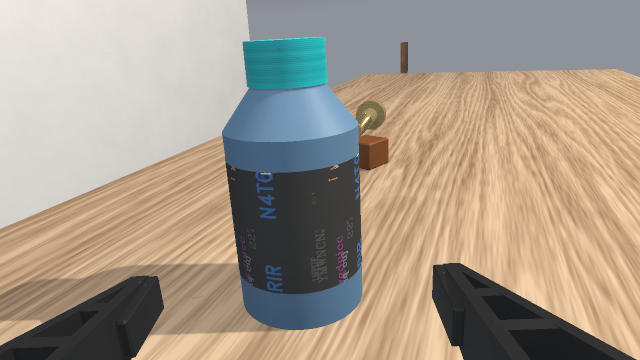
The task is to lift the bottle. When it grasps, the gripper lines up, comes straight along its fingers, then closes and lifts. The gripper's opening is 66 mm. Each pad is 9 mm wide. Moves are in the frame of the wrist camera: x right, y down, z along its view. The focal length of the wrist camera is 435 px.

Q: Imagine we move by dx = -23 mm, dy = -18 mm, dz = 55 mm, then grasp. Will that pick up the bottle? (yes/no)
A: no
